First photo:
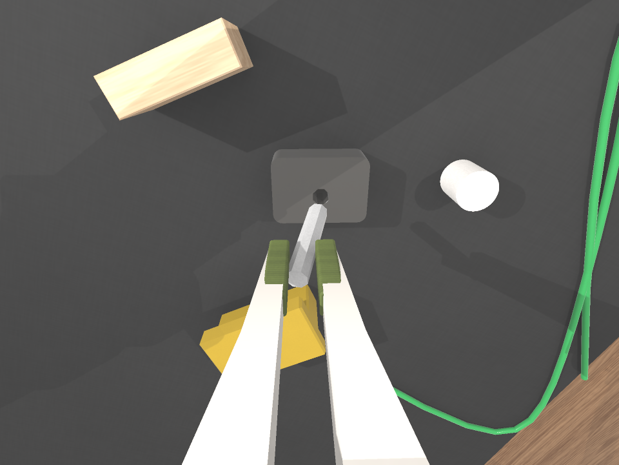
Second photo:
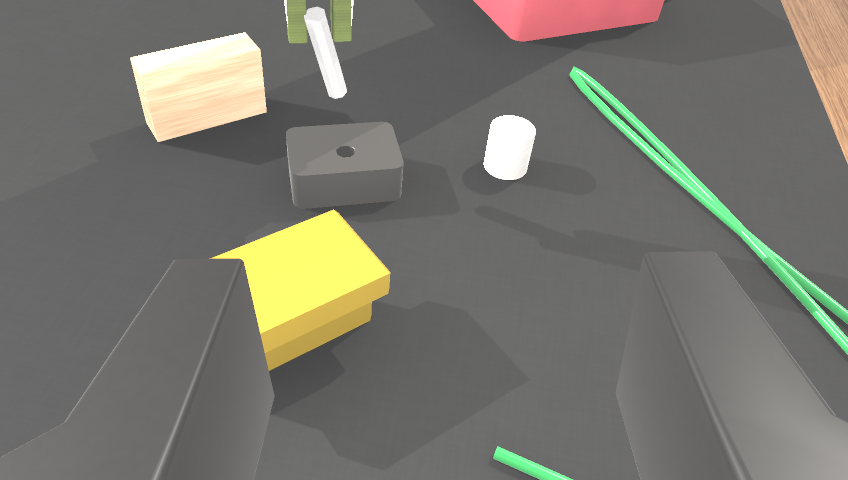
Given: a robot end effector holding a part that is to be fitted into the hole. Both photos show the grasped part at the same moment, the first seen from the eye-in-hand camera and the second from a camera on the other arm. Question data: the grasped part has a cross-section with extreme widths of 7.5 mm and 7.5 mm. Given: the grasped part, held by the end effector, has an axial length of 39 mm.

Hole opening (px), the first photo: (320, 196)
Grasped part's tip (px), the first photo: (318, 211)
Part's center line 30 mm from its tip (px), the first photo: (302, 260)
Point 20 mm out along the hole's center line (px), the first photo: (323, 212)
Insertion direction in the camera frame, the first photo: [-0.02, -0.44, 0.90]
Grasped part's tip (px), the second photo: (337, 91)
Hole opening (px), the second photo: (345, 151)
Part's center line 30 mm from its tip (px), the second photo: (320, 34)
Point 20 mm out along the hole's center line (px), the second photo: (345, 112)
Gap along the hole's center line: 27.6 mm
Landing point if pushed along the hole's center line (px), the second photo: (338, 146)
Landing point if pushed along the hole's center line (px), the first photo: (315, 189)

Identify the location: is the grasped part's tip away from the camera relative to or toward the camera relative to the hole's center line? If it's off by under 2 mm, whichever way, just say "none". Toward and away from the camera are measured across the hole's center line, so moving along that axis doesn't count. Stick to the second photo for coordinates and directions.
Away

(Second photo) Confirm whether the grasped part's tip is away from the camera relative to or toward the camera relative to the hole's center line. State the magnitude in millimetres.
Away, 3.4 mm

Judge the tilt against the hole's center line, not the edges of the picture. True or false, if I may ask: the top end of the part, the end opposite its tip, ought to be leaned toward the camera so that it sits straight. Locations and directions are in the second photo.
False

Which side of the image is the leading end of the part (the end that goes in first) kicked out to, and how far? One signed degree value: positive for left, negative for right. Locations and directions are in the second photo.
-11°

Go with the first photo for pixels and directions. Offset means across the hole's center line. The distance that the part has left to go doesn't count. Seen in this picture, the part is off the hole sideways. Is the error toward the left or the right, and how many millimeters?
Toward the left, 2.2 mm
